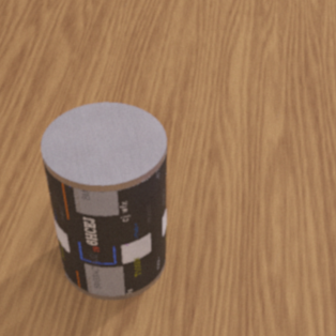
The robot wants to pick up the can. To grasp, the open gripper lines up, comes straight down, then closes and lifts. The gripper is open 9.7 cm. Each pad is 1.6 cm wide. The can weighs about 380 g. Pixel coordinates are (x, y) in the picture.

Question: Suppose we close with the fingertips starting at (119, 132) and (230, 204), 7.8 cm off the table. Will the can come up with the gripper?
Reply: No
